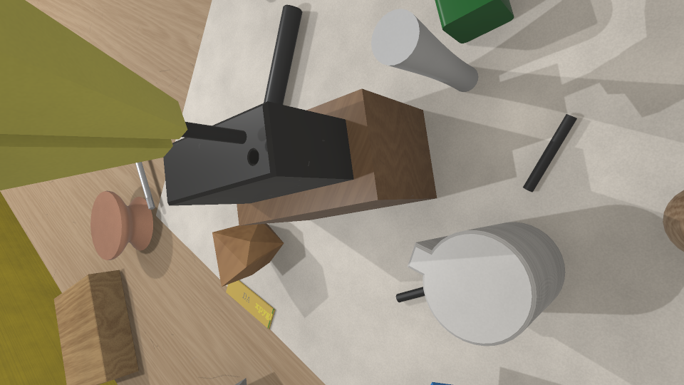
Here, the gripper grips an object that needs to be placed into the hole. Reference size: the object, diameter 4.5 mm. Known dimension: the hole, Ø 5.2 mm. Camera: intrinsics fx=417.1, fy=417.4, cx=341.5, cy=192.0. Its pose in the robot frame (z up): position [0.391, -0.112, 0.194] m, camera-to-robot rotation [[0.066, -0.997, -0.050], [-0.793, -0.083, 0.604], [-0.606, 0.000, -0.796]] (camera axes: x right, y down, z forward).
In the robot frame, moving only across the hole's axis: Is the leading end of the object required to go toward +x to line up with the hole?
No

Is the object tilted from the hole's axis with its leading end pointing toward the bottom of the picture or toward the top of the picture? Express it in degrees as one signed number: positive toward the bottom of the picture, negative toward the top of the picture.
0.1

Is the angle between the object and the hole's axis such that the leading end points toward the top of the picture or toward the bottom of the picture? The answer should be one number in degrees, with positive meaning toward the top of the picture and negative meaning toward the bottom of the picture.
-0.1

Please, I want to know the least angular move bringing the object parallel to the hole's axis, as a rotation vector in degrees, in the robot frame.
[0, 0, 0]

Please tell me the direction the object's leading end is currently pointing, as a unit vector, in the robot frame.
[0.00, 0.00, -1.00]

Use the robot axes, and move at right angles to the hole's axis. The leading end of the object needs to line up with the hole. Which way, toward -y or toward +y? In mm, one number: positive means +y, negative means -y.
0.3

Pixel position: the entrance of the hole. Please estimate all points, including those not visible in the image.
(253, 157)

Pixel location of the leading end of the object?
(242, 137)

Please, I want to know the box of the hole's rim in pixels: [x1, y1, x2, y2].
[248, 149, 258, 164]

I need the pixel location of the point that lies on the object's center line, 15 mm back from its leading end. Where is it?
(202, 131)

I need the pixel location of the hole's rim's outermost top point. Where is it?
(253, 149)

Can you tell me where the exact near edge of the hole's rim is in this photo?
(258, 157)

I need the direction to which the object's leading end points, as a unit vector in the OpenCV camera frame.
[0.60, 0.00, 0.80]

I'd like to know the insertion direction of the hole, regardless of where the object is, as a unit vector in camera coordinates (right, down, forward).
[0.61, 0.00, 0.80]

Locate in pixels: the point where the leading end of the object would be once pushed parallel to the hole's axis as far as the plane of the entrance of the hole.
(254, 138)
